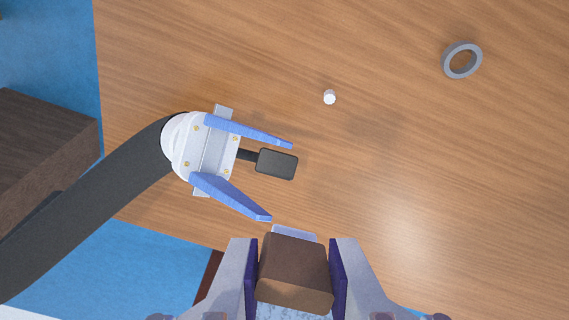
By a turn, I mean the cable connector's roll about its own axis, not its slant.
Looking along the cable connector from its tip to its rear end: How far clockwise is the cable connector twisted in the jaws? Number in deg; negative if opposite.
-15
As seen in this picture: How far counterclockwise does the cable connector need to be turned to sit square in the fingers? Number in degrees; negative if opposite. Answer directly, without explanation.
+15
